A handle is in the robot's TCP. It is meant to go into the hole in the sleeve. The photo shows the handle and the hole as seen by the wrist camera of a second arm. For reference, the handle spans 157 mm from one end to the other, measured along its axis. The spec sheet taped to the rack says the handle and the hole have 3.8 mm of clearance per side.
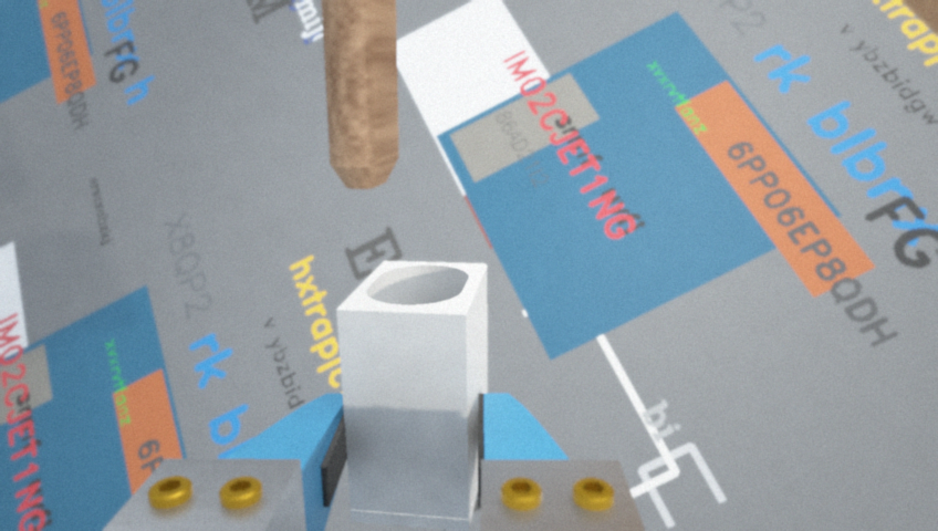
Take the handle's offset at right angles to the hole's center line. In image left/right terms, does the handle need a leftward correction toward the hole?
No
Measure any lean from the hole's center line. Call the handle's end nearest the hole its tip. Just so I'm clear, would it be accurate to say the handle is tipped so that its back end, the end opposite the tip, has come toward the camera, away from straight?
Yes
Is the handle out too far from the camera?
Yes
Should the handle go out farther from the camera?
No
